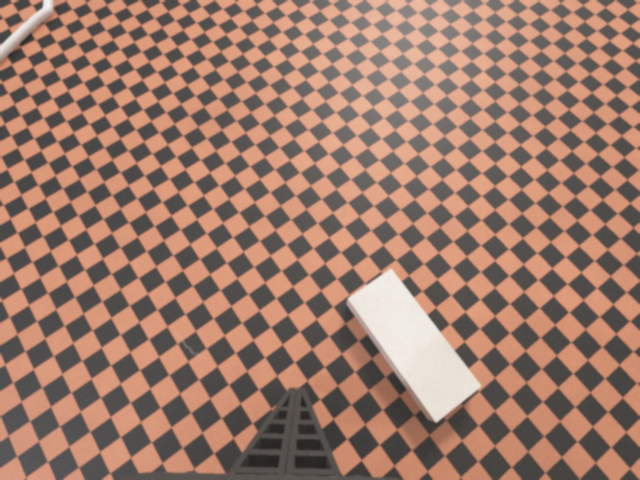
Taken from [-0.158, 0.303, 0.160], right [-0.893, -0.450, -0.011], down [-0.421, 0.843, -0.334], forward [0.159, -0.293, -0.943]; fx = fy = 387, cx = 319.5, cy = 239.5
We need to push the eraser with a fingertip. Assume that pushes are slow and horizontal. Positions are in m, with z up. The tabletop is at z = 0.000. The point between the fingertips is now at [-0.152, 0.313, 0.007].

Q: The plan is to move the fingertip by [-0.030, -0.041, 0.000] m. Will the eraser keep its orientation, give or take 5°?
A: No

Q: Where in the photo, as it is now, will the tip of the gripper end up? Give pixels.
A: [416, 328]

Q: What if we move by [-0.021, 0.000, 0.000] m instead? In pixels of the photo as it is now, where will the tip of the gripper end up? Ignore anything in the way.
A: [348, 420]

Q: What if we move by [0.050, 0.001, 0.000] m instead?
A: [182, 332]

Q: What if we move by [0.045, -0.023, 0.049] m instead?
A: [183, 246]
